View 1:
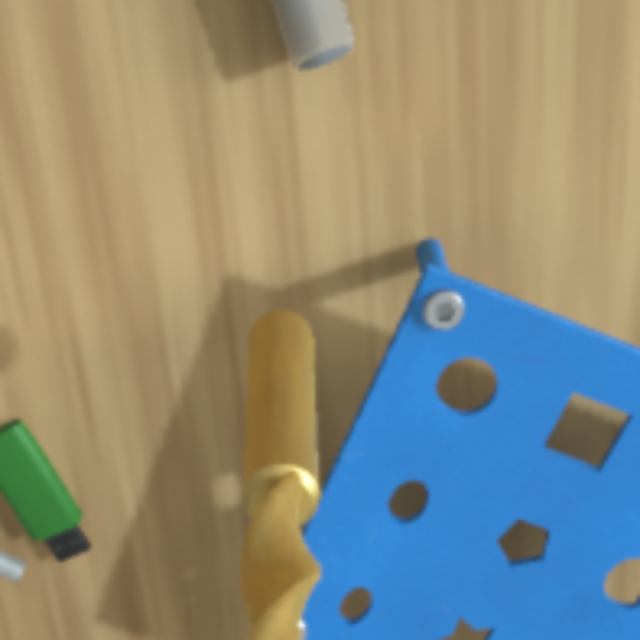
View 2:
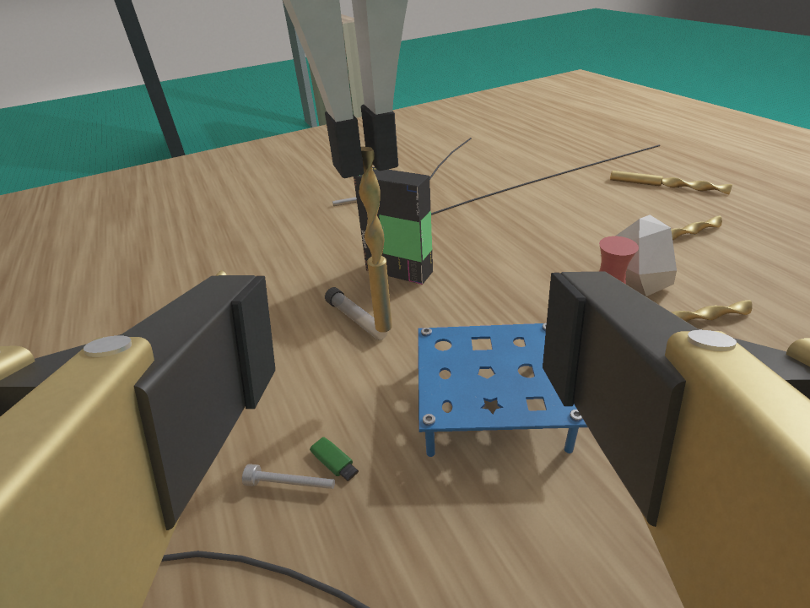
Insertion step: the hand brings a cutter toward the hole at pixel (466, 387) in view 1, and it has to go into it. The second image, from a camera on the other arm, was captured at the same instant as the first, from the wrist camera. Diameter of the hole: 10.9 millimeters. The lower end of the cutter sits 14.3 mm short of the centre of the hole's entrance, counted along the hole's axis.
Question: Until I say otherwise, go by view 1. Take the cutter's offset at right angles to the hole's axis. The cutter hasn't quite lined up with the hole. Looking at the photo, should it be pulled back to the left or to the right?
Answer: It should be pulled back to the right.
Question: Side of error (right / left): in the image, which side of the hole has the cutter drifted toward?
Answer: Left
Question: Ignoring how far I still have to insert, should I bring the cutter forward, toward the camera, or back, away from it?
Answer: I should bring it back.
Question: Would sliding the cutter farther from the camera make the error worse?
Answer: No
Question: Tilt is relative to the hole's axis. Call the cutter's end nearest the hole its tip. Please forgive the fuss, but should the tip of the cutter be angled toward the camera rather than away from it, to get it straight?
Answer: No
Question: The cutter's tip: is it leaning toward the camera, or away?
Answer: toward
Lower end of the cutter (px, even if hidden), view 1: (280, 337)
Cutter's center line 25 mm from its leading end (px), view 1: (280, 410)
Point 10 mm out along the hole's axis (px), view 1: (473, 411)
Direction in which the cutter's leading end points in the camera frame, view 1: [0.00, -0.63, 0.78]
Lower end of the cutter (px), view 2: (383, 327)
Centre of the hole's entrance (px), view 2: (443, 344)
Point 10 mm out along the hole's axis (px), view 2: (442, 332)
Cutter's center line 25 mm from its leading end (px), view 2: (380, 296)
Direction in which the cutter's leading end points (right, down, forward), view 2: [0.05, 0.76, 0.65]
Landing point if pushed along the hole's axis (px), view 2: (385, 344)
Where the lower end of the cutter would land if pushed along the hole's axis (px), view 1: (280, 305)
